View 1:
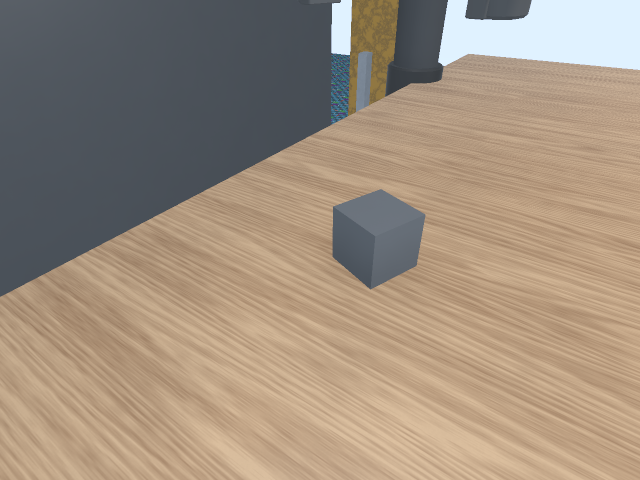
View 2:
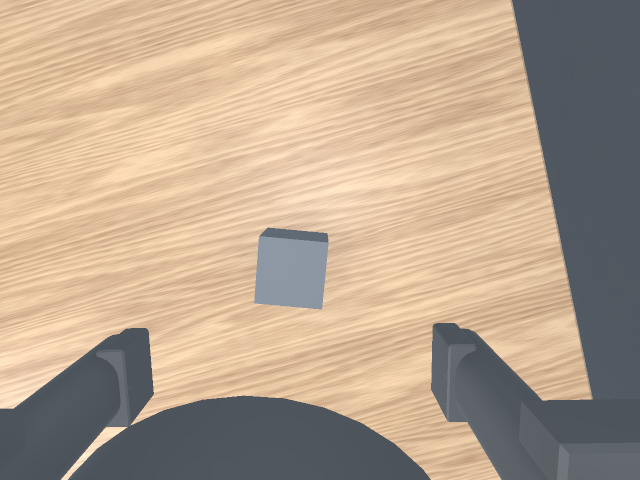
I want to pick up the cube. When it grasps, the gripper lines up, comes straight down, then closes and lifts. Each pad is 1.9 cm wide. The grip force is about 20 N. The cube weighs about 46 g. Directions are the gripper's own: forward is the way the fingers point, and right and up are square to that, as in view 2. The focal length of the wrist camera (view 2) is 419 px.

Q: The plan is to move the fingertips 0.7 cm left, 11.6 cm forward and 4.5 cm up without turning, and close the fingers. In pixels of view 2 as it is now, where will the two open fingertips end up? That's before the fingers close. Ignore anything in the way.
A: (214, 196) and (366, 194)

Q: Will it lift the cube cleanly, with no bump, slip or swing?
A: No.

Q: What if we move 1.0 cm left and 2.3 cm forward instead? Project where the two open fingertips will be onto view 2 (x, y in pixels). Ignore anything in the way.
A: (150, 334) and (388, 331)

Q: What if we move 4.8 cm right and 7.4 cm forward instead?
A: (312, 293) and (492, 290)
